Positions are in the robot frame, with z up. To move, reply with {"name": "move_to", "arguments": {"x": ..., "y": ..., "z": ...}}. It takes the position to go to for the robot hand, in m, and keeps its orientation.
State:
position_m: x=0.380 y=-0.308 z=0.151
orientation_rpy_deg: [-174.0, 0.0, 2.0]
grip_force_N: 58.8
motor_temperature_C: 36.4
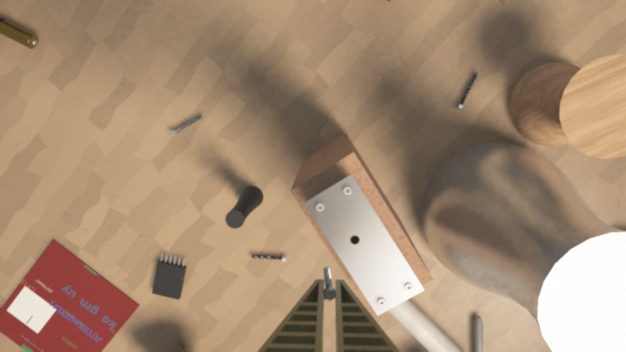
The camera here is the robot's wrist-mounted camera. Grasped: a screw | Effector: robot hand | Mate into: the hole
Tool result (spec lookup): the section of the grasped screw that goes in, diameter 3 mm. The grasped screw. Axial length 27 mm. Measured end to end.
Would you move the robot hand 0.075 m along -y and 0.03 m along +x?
{"name": "move_to", "arguments": {"x": 0.410, "y": -0.383, "z": 0.151}}
